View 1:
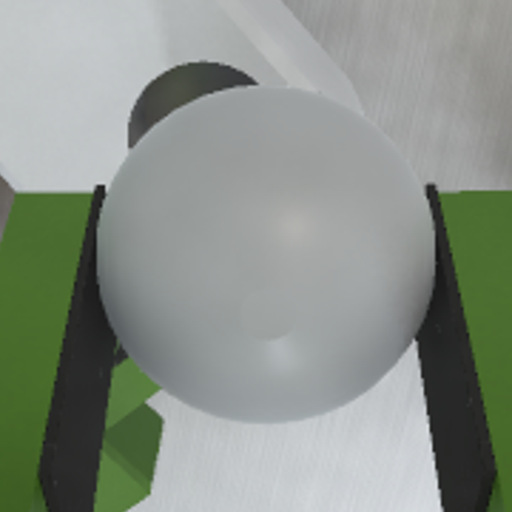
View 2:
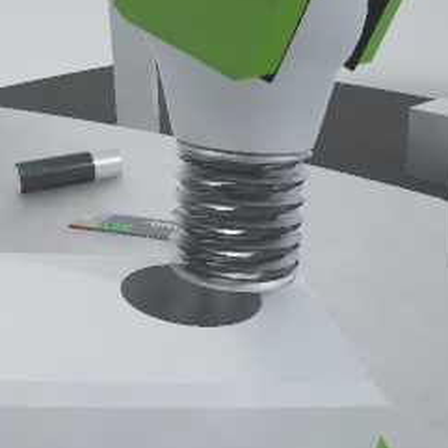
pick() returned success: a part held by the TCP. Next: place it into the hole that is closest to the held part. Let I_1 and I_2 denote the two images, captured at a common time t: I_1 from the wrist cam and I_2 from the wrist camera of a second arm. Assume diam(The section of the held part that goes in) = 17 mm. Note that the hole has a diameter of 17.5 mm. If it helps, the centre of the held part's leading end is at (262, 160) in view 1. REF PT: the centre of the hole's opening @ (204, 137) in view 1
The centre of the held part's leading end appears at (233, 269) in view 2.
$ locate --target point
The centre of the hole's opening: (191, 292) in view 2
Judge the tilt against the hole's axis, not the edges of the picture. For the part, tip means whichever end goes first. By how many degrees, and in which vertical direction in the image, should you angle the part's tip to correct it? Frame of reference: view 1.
3° up
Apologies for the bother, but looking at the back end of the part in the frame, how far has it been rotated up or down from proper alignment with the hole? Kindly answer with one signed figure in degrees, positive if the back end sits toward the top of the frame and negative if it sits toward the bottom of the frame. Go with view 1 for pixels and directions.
+3°
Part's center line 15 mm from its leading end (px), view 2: (242, 154)
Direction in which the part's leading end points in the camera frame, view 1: [-0.04, -0.14, 0.99]
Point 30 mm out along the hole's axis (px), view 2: (215, 44)
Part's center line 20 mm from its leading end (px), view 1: (264, 206)
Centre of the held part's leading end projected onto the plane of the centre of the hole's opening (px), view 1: (262, 156)
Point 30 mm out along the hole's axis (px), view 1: (186, 224)
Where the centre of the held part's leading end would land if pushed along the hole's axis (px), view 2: (231, 281)
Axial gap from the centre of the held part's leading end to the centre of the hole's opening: 1.7 mm
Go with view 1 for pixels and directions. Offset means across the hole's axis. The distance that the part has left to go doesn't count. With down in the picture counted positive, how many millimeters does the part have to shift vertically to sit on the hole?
-2.2 mm
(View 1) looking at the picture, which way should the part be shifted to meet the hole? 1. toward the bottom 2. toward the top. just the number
2
